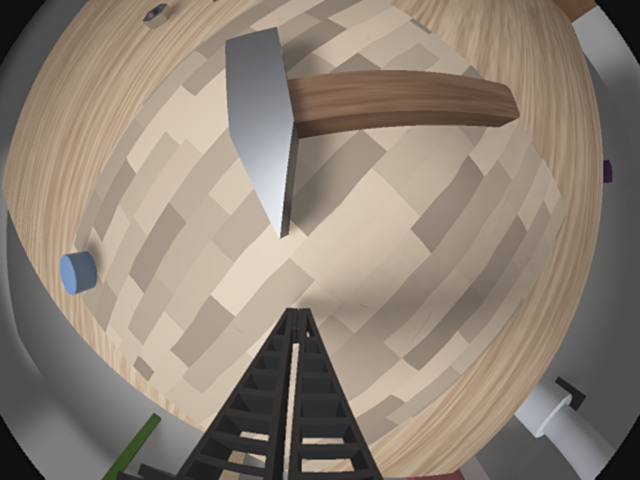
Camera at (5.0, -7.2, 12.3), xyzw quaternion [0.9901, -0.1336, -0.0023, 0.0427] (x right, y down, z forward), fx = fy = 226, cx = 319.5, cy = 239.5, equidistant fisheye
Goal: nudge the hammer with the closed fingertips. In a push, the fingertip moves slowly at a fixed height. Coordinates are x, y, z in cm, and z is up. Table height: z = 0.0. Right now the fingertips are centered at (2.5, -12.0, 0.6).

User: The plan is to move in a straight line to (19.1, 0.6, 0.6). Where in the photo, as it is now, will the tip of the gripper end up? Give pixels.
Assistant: (474, 75)

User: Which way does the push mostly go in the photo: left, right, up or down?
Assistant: up

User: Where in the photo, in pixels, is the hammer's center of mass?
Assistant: (276, 104)

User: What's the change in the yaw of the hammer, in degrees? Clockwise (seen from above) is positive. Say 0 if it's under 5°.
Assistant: -19

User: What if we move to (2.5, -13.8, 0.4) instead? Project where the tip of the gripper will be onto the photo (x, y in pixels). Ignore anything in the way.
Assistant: (307, 340)

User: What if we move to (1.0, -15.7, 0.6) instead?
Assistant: (292, 370)
